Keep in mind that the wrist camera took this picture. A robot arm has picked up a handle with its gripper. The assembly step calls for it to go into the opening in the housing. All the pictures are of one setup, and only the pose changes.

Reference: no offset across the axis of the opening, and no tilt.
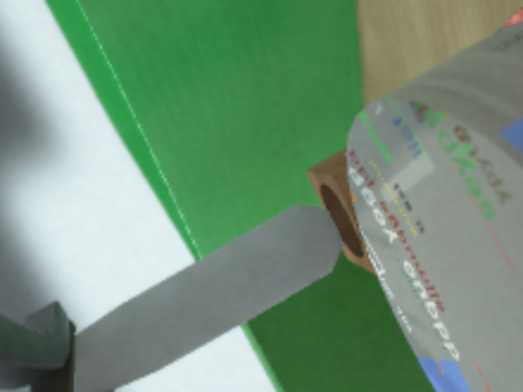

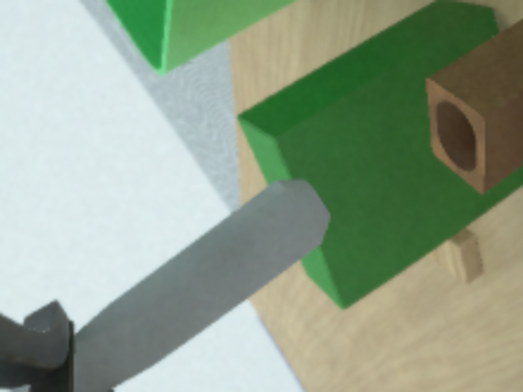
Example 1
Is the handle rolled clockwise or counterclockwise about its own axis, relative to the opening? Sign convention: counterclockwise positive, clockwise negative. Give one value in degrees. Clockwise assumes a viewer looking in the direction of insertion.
26
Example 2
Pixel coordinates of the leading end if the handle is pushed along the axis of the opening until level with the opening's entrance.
[443, 117]

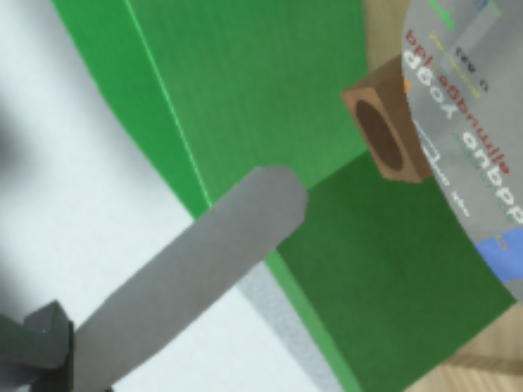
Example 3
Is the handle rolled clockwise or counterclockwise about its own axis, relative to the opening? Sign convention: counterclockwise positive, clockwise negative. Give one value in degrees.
-1
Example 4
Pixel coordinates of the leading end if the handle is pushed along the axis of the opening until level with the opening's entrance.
[364, 134]

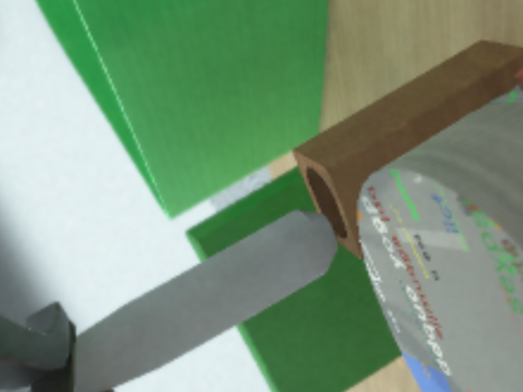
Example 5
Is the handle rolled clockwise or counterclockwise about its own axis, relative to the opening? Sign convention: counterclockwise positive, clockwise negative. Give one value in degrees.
-1
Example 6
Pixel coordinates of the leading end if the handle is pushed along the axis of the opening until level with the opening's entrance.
[334, 227]

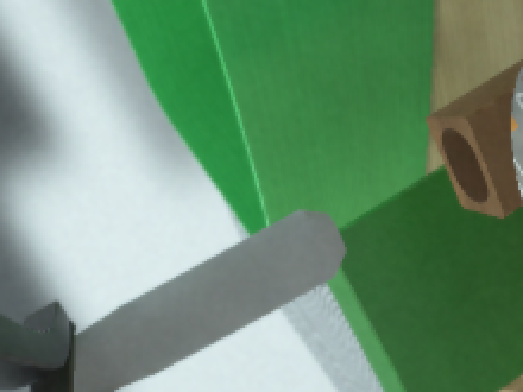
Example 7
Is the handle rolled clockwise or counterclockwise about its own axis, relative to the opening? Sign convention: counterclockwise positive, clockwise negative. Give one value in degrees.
0
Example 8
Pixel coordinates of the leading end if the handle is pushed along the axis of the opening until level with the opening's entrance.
[451, 161]

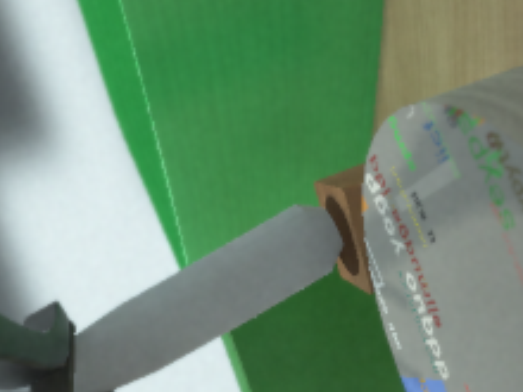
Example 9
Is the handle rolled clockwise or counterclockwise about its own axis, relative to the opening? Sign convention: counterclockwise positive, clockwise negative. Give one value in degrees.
0
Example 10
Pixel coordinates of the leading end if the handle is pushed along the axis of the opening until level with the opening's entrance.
[339, 224]

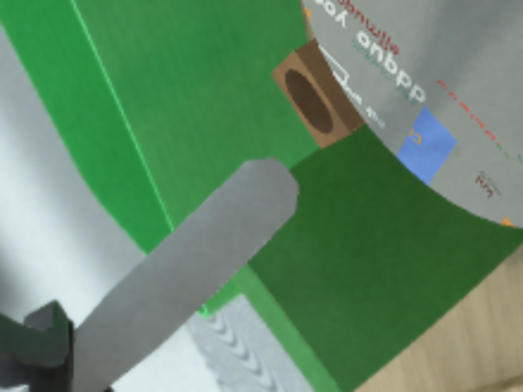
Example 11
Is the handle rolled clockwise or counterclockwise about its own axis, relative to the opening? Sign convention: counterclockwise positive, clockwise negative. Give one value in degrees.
-12
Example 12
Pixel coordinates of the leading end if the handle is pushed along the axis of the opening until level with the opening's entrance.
[340, 134]

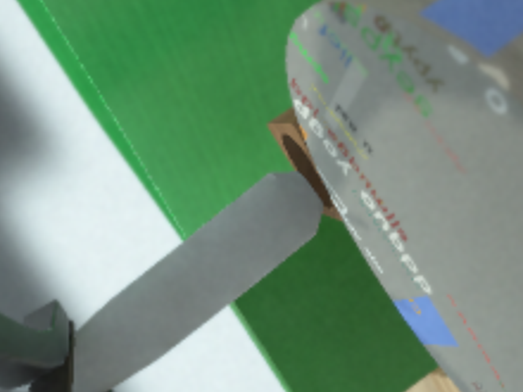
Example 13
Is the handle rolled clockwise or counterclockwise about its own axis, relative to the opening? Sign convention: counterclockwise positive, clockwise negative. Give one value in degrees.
2
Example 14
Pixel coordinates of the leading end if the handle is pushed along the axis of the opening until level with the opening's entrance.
[312, 187]
